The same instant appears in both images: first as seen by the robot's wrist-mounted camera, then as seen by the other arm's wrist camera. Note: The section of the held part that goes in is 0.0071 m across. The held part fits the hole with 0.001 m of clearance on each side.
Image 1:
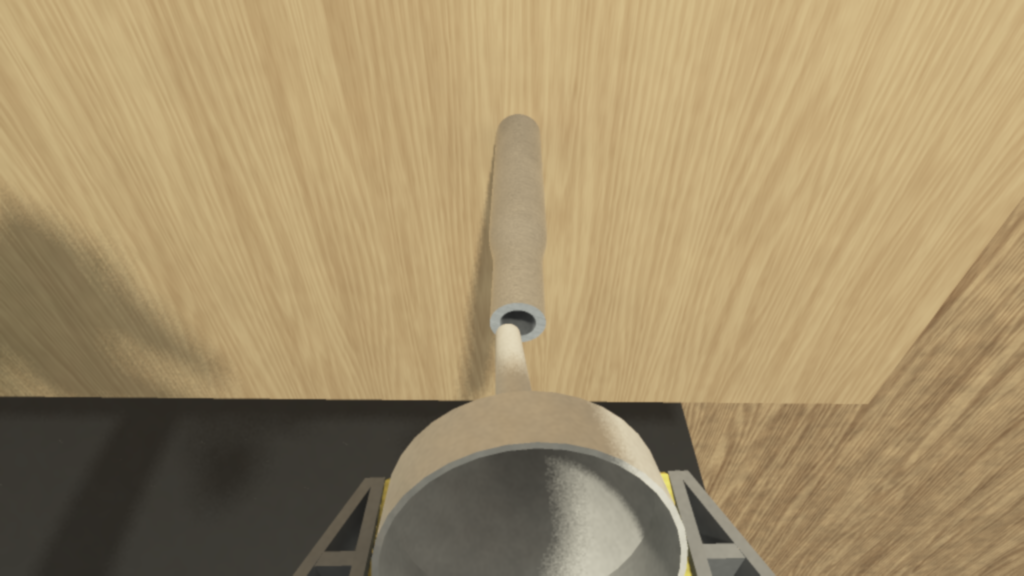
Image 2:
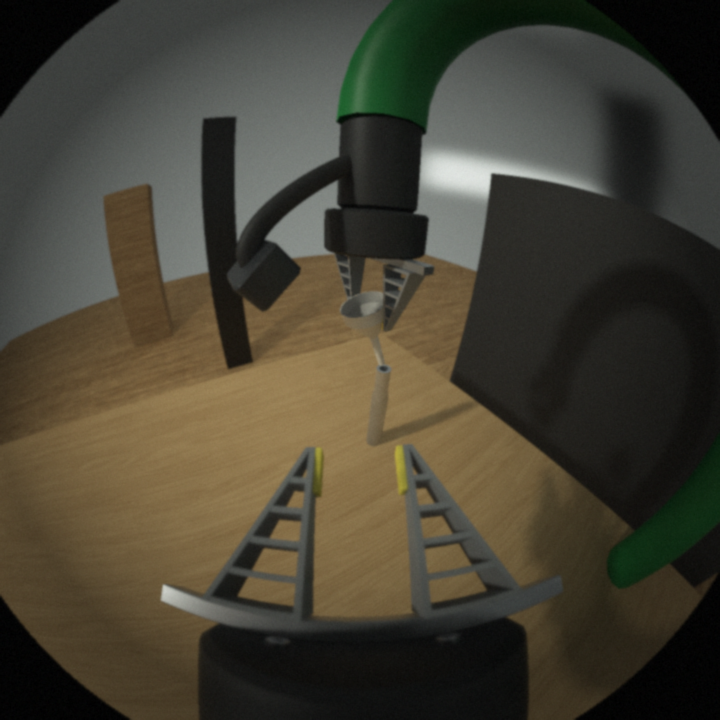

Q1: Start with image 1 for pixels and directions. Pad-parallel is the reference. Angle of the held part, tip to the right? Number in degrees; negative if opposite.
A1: -3

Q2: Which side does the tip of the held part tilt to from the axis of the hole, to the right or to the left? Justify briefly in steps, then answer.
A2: Tip at (507, 335)
50 mm back along its center line: (523, 490)
If it were straight, that would be at (502, 564)
The difference has a component of 19.3 px to the right
At about 6.63 px/mm, that's 19.3 / 6.63 = 2.9 mm
Its back end leans asin(2.9 / 50) = 3° that way, so its tip points to the left
So: left

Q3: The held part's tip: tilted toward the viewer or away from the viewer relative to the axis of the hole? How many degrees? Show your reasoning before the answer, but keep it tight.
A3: If it were straight, the held part would be seen about 47° from end-on
It's seen about 26° from end-on
Its back end leans 47 - 26 = 21° toward the viewer, so its tip points away from the viewer
So: away, 21°

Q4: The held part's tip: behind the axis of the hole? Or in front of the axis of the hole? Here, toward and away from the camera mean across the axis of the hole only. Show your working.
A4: Image 1: tip at (507, 335), hole at (517, 323)
Image 2: tip at (381, 363), hole at (383, 368)
Let g be the gap along the axis, d the offset away from image 1's camera, and s the offset to the right in image 1
s ≈ -2.4 mm
In image 1 it looks 2.7 mm out along the axis: 0.71 g + 0.7 d + 0.01 s = 2.7
In image 2 it looks -2.5 mm across the axis (right is positive): 0.75 d - 0.66 s = -2.5
Solving: g = 9.2 mm, d = -5.4 mm
So: in front
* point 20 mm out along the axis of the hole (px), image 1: (517, 387)
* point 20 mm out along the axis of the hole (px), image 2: (386, 350)
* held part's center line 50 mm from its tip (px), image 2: (367, 318)
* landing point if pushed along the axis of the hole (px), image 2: (380, 371)
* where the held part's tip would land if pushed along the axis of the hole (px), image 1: (508, 307)
